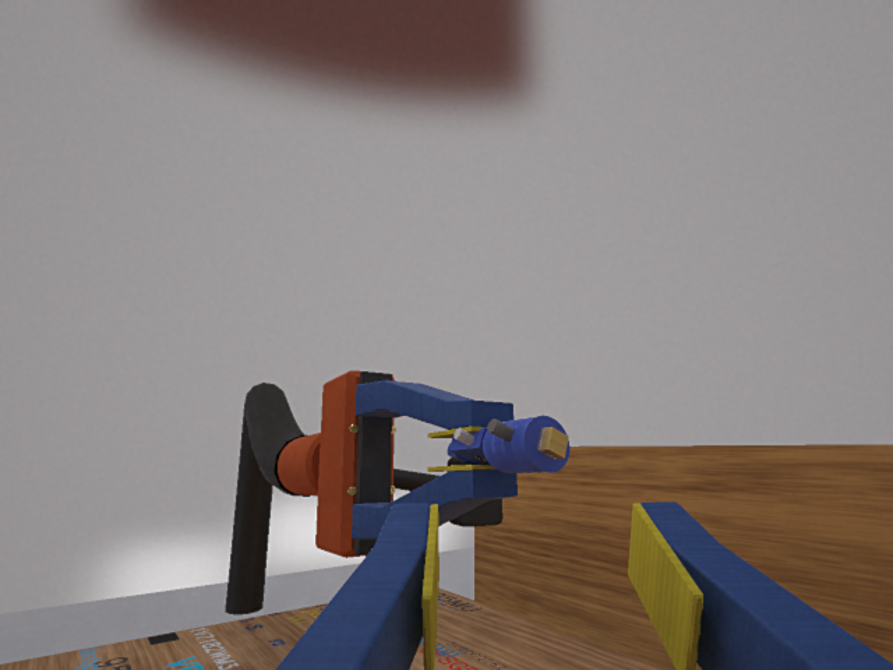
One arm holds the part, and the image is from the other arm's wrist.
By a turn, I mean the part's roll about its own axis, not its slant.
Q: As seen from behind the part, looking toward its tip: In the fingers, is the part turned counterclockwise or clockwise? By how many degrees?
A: 21 degrees counterclockwise
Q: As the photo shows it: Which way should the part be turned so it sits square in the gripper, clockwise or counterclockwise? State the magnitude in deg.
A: 21 degrees counterclockwise
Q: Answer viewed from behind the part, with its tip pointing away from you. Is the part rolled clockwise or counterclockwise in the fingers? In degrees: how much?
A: 21 degrees counterclockwise
